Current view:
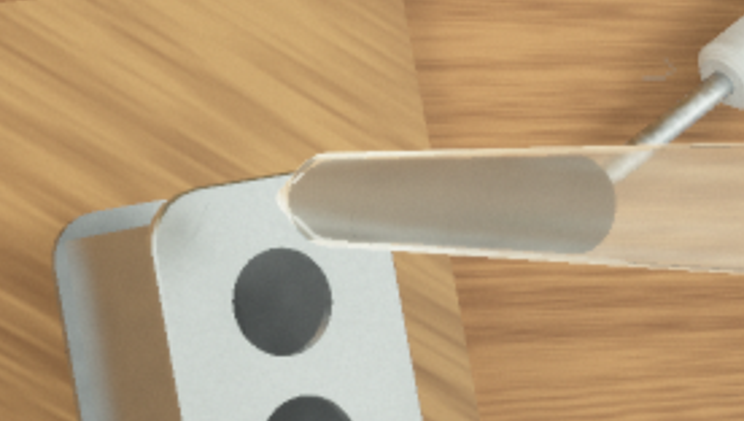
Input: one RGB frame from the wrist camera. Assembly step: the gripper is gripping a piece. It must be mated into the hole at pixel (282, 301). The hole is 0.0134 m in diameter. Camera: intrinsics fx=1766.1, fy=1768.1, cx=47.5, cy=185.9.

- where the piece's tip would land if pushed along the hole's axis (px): x=230, y=209
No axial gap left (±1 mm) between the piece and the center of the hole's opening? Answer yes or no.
no
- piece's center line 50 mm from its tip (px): x=575, y=204
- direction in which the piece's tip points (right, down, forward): [-0.38, 0.00, 0.92]
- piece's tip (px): x=286, y=198
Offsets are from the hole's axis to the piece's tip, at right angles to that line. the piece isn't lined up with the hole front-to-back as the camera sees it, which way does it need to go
back, away from the camera
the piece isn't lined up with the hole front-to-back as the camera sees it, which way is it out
forward, toward the camera
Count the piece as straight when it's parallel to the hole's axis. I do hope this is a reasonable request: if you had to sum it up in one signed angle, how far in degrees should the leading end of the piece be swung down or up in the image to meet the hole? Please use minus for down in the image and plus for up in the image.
-6°
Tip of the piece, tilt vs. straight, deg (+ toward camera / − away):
5°
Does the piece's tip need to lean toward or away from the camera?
It needs to lean away from the camera.
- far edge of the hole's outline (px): x=331, y=295
